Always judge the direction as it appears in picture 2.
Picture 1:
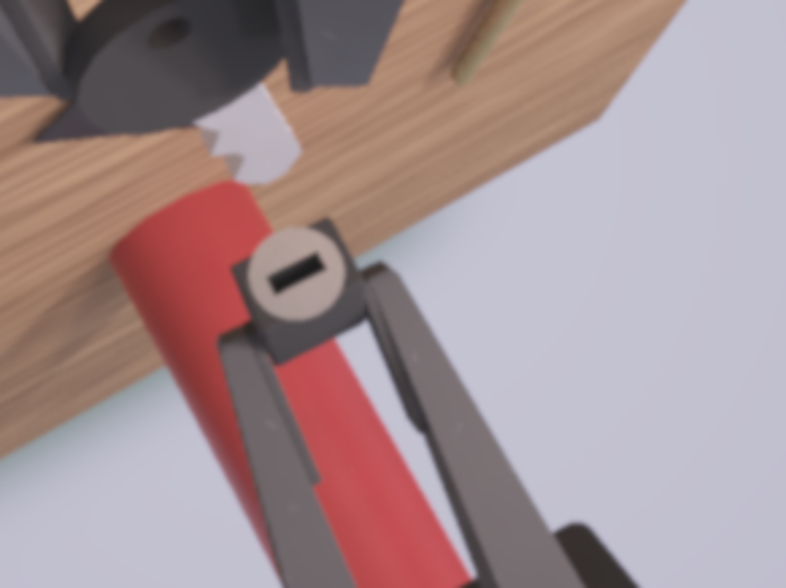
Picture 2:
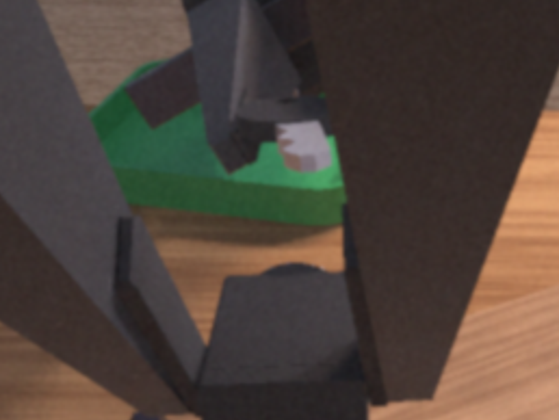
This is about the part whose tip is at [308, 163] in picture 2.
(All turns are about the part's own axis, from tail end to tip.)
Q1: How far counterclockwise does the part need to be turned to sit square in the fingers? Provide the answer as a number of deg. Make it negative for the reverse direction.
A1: 26

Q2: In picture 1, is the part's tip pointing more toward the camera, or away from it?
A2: away
